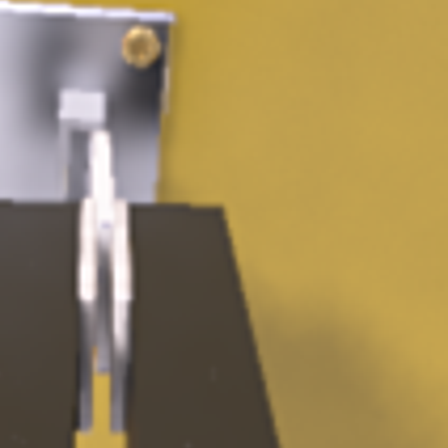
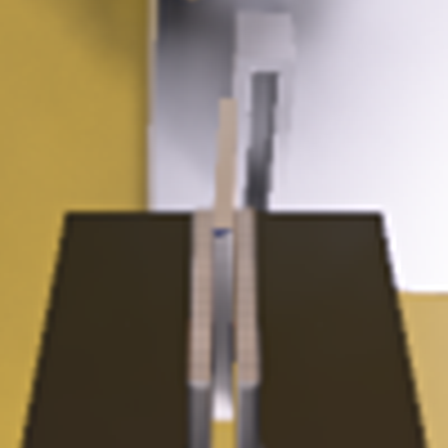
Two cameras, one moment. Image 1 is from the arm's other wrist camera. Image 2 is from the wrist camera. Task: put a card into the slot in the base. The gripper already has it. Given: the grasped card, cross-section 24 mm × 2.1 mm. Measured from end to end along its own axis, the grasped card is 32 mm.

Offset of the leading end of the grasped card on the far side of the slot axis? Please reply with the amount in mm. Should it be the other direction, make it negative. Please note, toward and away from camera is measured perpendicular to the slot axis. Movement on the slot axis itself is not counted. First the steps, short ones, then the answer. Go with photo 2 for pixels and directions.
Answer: Photo 2: leading end at (228, 185), slot at (259, 164)
Photo 1: leading end at (99, 199), slot at (75, 201)
Let g be the gap along the axis, d the offset away from photo 2's camera, and s the offset to the right in photo 2
s ≈ -3.9 mm
In photo 2 it looks 2.5 mm out along the axis: 0.49 g + 0.87 d + 0.02 s = 2.5
In photo 1 it looks -0.5 mm out along the axis: 0.4 g - 0.91 d + 0.06 s = -0.5
Solving: g = 2.7 mm, d = 1.5 mm
Final answer: 1.5
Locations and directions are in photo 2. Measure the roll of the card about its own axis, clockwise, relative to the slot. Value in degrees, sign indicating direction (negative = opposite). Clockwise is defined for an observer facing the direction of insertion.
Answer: -2
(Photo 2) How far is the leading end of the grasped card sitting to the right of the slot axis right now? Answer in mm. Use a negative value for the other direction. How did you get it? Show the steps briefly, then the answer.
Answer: Leading end at (228, 185), slot at (259, 164)
Gap along the axis ≈ 2.6 mm
Pushed straight in, it lands at (228, 175)
Its miss has a component of 31.0 px left
Scale that way ≈ 7.88 px/mm
Offset = 31.0 / 7.88 = 3.9 mm
Final answer: -3.9
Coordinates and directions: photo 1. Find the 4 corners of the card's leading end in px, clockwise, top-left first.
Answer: (94, 131), (107, 131), (103, 264), (91, 264)
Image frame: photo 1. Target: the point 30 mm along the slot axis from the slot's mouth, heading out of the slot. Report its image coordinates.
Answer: (71, 286)
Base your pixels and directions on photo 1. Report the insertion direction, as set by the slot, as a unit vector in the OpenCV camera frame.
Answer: [0.00, -0.38, 0.92]
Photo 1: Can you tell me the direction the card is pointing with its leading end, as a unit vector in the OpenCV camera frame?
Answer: [-0.02, -0.42, 0.91]
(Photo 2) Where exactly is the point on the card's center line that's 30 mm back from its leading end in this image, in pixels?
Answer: (223, 319)
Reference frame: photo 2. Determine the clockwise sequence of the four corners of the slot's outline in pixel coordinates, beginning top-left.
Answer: (252, 72), (279, 73), (265, 247), (241, 246)
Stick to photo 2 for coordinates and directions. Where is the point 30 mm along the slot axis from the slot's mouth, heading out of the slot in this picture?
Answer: (265, 302)
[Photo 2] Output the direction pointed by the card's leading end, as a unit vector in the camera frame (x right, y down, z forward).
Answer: [0.02, -0.56, 0.83]
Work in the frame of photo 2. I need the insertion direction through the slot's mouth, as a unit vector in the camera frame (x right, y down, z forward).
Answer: [0.00, -0.59, 0.81]
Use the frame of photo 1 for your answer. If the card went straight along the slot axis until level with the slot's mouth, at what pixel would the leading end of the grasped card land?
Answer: (99, 193)
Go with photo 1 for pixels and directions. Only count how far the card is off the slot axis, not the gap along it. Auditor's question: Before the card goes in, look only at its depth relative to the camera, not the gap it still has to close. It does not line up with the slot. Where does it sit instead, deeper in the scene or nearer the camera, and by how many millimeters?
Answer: Nearer the camera, 1.7 mm
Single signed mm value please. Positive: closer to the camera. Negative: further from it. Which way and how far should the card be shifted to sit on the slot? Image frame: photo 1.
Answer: -1.7
